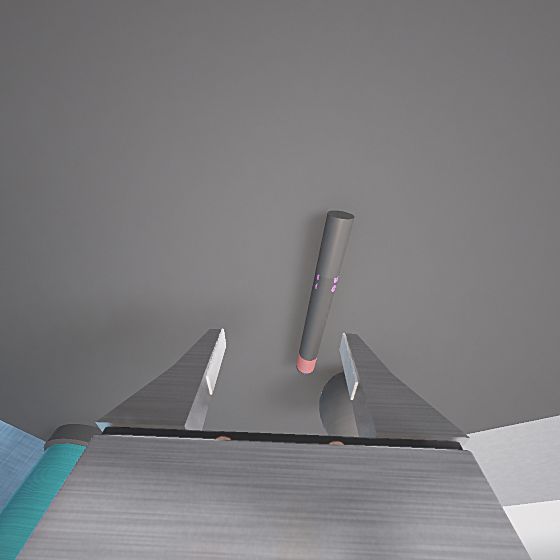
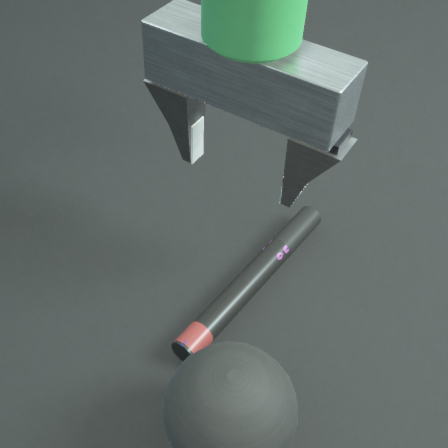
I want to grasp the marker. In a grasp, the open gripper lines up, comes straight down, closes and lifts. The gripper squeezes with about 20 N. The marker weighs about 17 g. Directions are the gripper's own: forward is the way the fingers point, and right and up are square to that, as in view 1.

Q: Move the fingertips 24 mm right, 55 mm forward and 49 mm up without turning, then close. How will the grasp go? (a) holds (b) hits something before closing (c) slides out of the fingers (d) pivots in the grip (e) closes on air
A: a

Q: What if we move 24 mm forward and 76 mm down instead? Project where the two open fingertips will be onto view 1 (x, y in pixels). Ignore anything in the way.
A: (242, 385) and (320, 388)

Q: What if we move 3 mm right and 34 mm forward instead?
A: (241, 297) and (336, 300)
